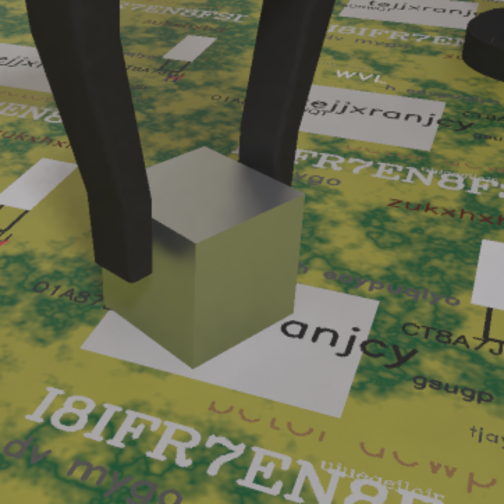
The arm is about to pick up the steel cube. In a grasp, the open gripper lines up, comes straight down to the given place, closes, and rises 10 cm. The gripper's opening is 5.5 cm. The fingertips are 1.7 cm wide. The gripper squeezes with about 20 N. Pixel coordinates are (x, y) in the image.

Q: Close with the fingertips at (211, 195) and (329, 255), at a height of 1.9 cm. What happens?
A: The fingers miss it, and close on air.
